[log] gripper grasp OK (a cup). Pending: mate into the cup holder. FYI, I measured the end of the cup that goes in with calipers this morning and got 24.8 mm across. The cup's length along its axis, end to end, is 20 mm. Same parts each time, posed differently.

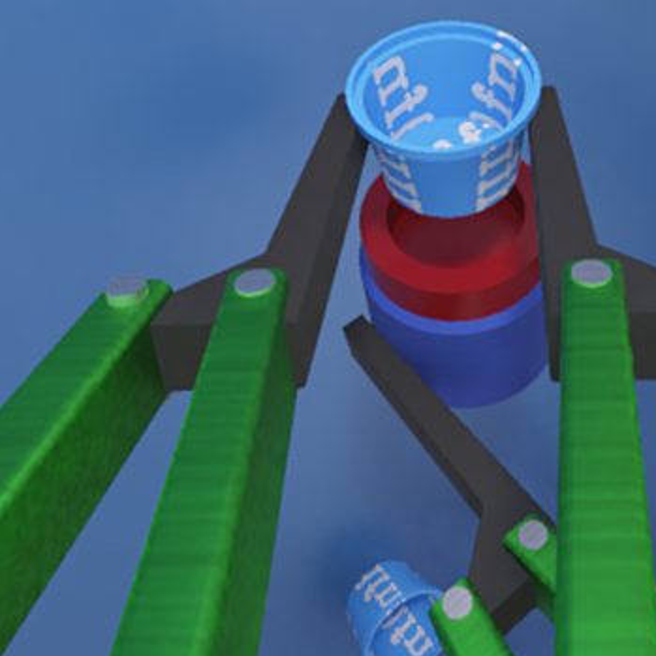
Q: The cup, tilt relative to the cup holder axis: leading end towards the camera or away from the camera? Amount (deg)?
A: 0.0°
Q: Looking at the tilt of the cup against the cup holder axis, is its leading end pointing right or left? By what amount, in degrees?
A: 0.0°
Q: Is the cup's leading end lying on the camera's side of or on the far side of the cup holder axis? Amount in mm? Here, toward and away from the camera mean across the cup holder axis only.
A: 0.0 mm
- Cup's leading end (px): (451, 164)

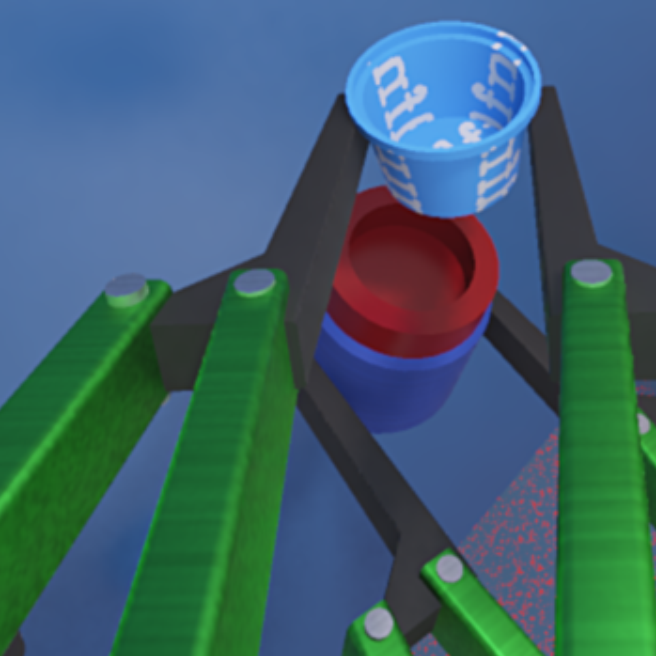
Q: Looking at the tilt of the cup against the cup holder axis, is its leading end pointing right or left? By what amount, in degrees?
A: Right, 18.1°
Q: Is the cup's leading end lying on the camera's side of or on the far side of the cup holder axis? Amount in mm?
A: Camera's side, 1.9 mm
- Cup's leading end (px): (451, 164)
